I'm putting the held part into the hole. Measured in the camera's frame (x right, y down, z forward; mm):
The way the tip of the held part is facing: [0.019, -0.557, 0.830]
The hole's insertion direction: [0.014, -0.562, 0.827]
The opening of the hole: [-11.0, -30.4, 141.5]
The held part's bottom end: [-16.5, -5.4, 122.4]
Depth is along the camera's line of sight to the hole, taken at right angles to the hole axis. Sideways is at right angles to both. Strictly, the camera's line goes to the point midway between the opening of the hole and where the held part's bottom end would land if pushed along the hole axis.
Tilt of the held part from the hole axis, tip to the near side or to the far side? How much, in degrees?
0°

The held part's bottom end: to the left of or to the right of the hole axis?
left

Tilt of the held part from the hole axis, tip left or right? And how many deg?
0°

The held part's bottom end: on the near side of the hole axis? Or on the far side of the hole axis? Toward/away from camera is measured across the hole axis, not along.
far side
